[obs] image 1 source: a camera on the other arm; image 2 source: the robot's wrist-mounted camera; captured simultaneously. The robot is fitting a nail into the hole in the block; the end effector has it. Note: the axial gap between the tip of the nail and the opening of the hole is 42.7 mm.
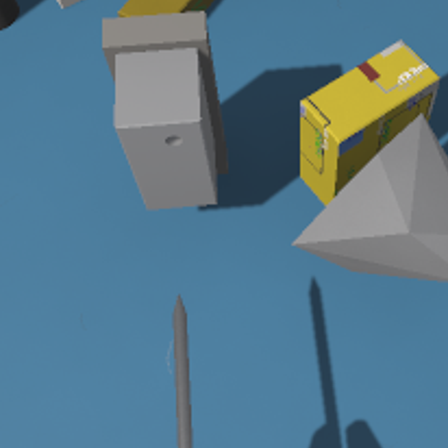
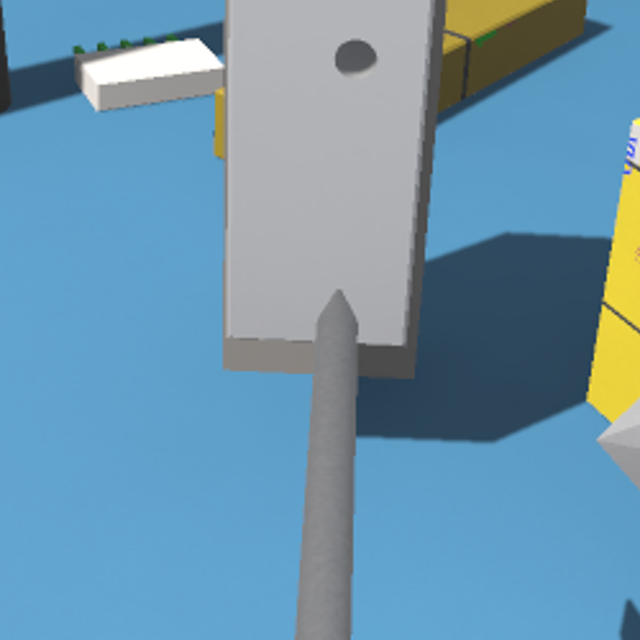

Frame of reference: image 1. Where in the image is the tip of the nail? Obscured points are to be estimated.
[178, 295]

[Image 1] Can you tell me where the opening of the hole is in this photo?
[174, 140]

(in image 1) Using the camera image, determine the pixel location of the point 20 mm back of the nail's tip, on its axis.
[182, 376]

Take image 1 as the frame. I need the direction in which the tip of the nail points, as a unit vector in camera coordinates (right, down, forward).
[-0.11, -0.88, 0.46]

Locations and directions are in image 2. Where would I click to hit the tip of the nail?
[338, 291]

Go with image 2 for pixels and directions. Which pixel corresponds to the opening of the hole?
[355, 59]

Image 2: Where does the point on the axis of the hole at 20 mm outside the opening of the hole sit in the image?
[351, 142]

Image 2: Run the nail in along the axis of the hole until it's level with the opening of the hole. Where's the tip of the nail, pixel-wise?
[352, 78]

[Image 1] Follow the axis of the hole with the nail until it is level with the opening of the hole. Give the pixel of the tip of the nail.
[174, 145]

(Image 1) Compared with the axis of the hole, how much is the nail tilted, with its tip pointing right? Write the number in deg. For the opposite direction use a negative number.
-1

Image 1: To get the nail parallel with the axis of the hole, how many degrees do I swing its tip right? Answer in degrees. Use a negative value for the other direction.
1

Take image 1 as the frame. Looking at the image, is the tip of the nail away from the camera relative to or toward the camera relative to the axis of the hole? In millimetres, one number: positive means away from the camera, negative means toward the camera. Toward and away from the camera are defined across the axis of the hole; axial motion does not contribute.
2
